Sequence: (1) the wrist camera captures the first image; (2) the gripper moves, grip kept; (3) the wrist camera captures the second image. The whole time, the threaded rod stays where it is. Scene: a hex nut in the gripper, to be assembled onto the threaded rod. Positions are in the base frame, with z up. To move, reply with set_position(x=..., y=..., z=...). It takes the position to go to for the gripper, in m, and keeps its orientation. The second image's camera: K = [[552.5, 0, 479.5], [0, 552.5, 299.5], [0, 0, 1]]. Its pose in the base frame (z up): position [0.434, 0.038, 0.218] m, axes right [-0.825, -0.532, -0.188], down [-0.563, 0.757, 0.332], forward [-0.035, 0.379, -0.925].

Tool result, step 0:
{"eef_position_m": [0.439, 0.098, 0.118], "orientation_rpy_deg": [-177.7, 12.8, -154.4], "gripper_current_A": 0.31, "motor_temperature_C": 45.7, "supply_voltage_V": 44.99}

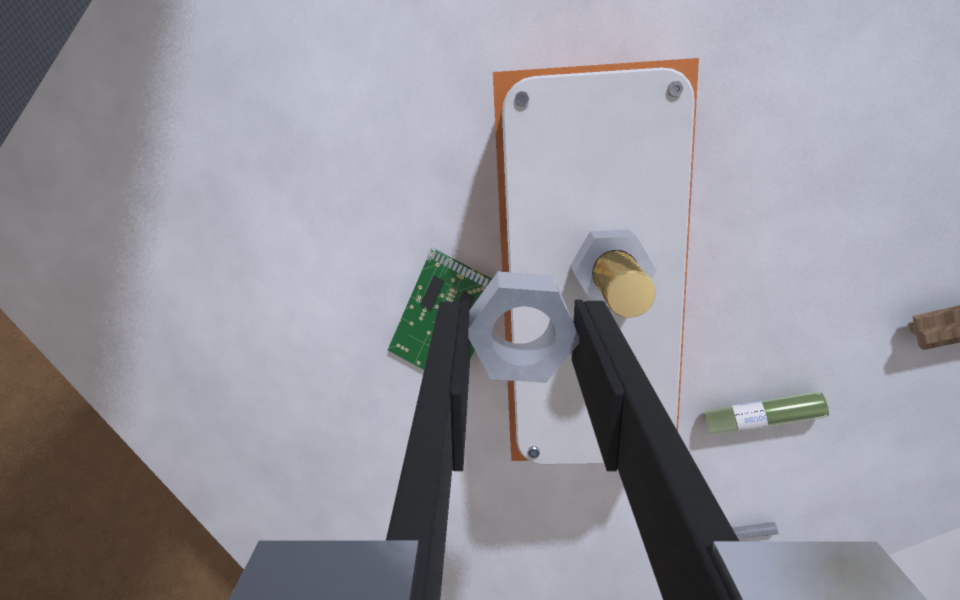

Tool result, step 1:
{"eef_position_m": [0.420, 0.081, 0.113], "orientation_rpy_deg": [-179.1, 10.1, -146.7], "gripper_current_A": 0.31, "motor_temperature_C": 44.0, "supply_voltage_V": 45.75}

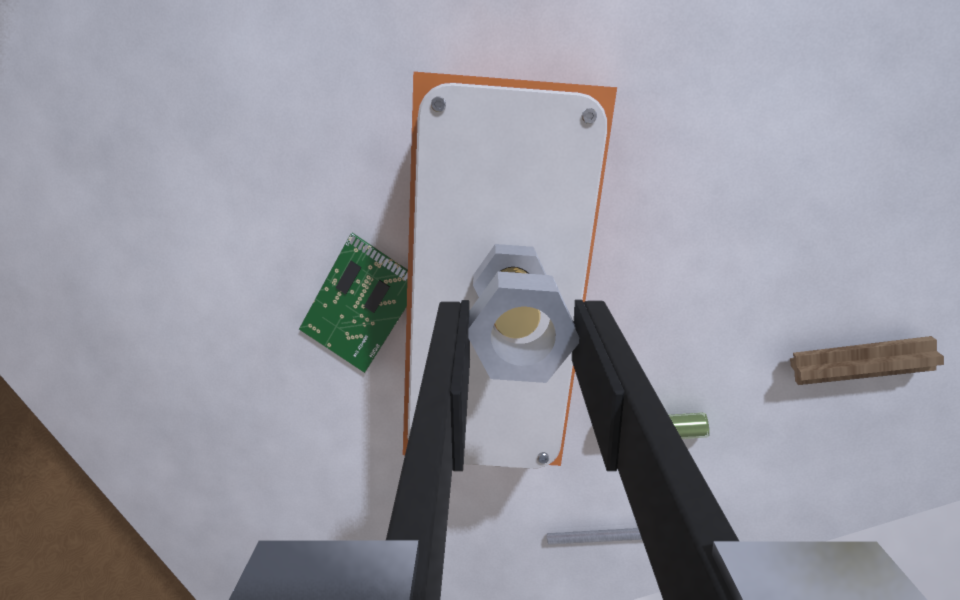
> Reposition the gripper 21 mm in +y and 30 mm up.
set_position(x=0.420, y=0.102, z=0.143)

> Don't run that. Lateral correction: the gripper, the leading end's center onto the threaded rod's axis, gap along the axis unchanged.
set_position(x=0.416, y=0.087, z=0.113)
